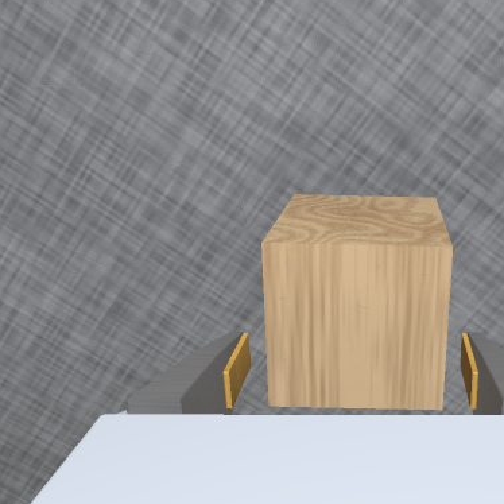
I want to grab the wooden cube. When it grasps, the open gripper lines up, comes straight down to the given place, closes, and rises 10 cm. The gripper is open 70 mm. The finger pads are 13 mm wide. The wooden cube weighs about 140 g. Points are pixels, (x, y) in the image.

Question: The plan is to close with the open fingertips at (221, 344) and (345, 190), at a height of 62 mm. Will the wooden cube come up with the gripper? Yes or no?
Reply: No
